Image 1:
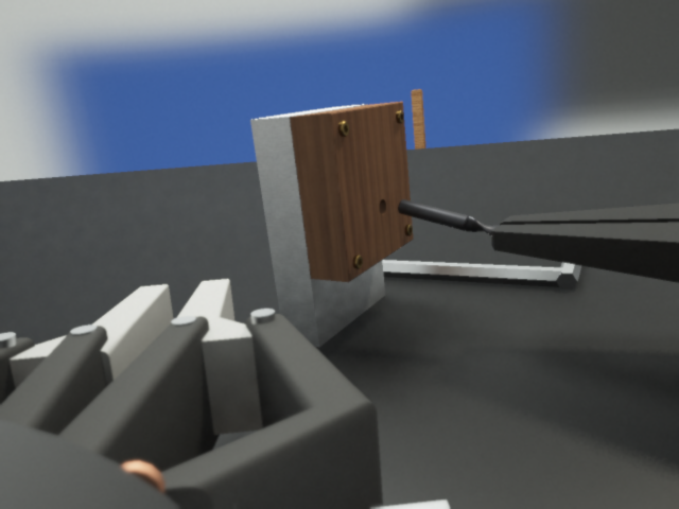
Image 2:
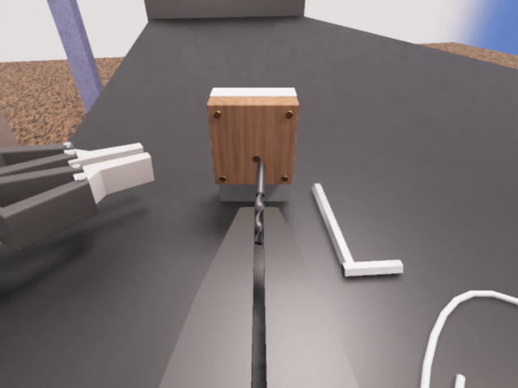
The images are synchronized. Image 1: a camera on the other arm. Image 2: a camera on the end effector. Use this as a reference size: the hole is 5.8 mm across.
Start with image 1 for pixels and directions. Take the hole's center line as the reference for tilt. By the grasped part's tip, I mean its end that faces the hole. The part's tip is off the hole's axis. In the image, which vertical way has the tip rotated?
Up

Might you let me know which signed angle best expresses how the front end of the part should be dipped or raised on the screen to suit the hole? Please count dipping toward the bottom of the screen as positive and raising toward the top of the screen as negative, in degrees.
+13°

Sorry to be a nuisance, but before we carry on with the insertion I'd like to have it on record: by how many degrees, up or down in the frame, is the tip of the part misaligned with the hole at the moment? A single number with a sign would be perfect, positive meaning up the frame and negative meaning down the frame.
+13°

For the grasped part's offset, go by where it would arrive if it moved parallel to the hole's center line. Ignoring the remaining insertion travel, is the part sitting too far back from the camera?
Yes.

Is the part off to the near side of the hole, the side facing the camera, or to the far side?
far

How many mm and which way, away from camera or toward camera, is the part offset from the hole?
3 mm away from the camera.
